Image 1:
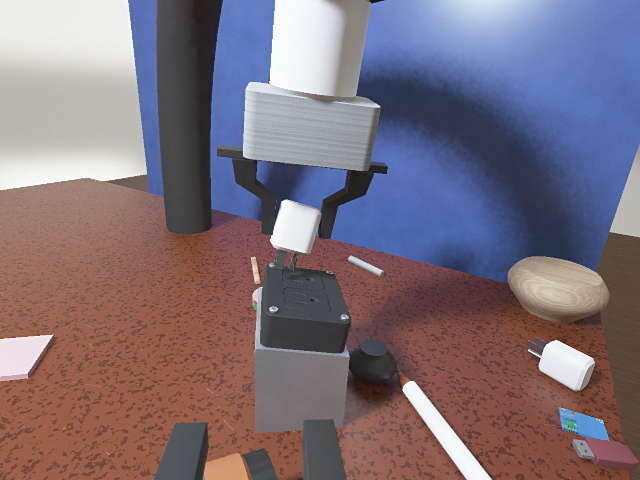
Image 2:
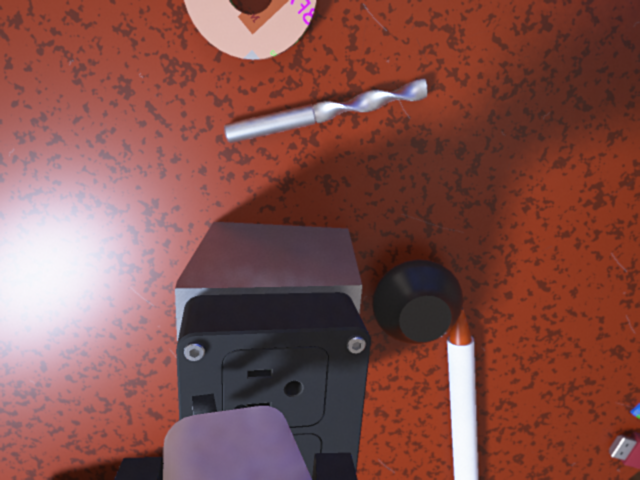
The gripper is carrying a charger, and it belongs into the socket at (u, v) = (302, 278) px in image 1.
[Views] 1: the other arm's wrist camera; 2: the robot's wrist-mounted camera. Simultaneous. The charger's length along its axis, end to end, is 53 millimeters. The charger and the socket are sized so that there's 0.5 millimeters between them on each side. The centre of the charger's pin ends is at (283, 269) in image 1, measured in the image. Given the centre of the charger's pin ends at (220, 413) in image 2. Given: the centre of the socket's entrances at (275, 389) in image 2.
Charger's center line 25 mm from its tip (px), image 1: (292, 239)
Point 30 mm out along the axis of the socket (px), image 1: (309, 245)
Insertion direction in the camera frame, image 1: [-0.20, 0.92, 0.34]
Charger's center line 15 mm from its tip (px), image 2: (226, 442)
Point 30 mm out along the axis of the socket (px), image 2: (285, 461)
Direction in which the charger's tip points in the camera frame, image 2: [-0.30, -0.17, 0.94]
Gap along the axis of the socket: 7.3 mm
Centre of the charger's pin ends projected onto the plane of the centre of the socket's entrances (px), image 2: (221, 398)
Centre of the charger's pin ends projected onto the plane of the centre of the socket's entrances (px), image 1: (282, 277)
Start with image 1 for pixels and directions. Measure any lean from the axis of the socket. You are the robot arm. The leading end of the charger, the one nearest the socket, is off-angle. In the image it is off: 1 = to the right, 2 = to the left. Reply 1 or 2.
2
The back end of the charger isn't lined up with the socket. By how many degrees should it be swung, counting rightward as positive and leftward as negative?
-6°
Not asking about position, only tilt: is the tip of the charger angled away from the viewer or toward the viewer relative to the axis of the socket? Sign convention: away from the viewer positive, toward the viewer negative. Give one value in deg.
-11
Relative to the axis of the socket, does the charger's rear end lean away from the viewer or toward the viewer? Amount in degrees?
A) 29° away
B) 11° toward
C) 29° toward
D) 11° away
D
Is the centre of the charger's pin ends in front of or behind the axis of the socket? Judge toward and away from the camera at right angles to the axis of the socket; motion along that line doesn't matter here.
In front
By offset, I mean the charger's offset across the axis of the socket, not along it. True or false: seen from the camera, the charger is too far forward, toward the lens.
True
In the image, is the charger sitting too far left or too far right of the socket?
Left
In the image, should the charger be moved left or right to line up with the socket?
Right
